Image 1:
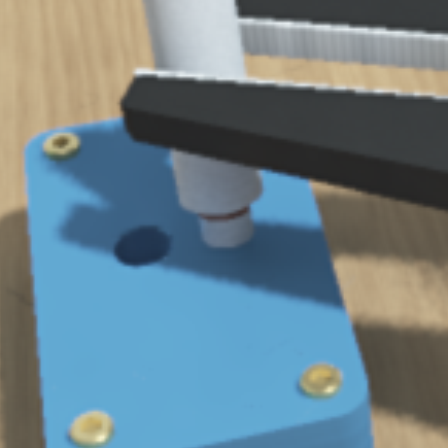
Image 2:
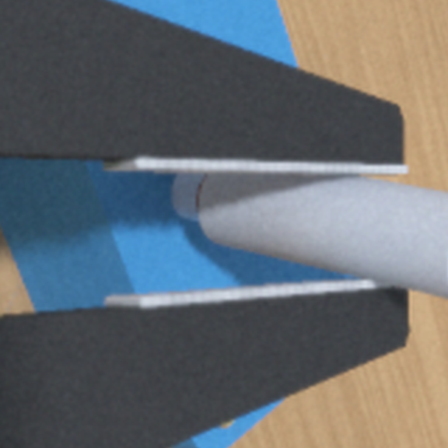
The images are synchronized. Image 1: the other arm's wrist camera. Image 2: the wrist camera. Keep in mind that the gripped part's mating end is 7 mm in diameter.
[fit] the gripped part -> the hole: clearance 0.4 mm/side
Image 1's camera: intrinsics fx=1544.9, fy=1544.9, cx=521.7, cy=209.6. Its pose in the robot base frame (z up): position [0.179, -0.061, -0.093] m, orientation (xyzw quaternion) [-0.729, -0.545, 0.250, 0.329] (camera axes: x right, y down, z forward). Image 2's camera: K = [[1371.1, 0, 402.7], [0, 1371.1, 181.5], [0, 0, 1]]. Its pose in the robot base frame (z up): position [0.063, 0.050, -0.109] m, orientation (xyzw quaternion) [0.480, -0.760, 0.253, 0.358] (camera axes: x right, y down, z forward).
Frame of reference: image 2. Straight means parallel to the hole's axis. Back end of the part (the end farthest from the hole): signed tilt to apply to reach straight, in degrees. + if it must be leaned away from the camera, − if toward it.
-4°

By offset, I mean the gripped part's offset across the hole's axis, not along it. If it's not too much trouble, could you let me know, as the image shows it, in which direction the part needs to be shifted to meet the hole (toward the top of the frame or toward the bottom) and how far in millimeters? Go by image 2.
Toward the top of the frame, 2.2 mm

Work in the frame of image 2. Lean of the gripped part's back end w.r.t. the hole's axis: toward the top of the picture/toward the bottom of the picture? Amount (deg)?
11 degrees down

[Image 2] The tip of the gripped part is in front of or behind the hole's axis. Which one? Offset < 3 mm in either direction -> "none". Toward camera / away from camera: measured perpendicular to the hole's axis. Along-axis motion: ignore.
in front
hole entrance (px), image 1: (142, 245)
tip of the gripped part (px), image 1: (228, 235)
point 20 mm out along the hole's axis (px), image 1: (115, 129)
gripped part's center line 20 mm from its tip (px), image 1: (206, 101)
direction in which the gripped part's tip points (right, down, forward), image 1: [0.05, 0.87, 0.49]
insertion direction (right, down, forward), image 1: [0.01, 0.75, 0.66]
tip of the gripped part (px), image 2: (190, 190)
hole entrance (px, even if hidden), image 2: (250, 168)
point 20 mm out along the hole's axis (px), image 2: (371, 161)
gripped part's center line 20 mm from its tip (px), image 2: (320, 218)
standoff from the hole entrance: 0.8 mm
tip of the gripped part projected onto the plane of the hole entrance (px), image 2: (185, 190)
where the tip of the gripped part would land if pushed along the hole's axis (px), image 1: (229, 239)
